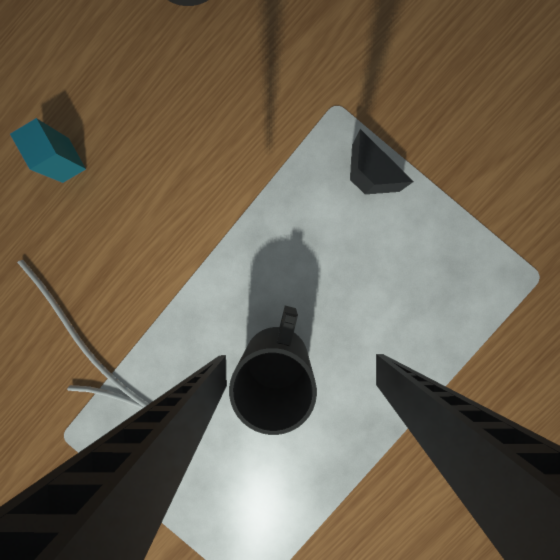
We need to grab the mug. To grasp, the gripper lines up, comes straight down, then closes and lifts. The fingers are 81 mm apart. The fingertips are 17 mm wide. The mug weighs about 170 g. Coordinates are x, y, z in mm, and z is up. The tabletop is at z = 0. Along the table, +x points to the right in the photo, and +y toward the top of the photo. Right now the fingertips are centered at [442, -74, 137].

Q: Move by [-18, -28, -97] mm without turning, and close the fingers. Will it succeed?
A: Yes.

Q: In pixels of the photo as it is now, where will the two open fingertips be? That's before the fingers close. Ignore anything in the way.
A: [233, 357] and [317, 357]
